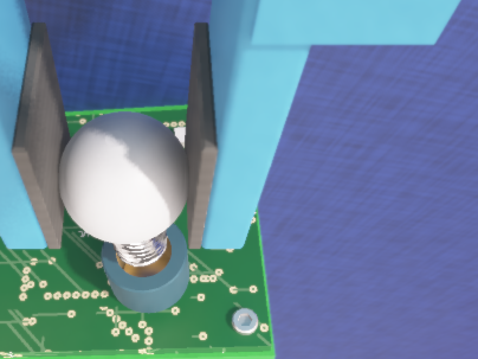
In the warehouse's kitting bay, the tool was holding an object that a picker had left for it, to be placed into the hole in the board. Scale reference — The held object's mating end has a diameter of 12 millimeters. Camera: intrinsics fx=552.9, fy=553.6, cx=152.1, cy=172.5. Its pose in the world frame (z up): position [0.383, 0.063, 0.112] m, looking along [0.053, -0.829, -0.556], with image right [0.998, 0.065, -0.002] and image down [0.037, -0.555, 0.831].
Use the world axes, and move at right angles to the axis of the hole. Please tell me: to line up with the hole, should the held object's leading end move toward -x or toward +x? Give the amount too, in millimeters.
+x, 0.2 mm
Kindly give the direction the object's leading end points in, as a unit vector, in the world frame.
[0.15, -0.99, -0.01]
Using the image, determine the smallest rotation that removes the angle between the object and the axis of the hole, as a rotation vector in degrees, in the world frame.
[-1, 0, 0]
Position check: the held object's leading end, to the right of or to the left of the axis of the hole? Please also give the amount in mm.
left, 0.3 mm
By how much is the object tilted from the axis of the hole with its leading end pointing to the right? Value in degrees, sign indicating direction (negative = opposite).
0
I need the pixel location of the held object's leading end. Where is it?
(140, 242)
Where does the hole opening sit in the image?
(143, 251)
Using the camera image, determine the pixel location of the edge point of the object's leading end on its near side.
(146, 266)
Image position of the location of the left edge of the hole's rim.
(116, 257)
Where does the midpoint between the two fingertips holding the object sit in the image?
(126, 191)
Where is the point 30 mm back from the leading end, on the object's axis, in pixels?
(122, 165)
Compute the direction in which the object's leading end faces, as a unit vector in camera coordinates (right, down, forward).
[0.09, 0.55, 0.83]
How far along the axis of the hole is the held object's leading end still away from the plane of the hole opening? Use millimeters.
4.6 mm
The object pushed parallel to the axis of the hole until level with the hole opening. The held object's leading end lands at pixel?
(142, 251)
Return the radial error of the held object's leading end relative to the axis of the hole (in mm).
0.3 mm
